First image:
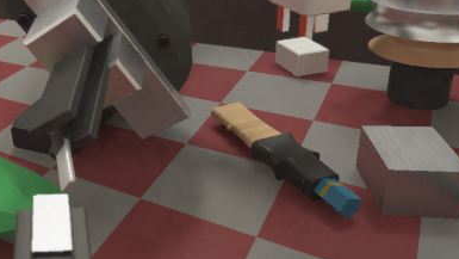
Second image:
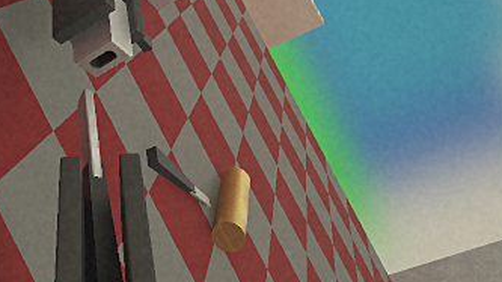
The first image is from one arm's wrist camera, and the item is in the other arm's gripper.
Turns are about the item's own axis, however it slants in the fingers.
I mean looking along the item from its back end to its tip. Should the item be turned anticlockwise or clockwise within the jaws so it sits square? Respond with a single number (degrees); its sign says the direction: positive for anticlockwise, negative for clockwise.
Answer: +20
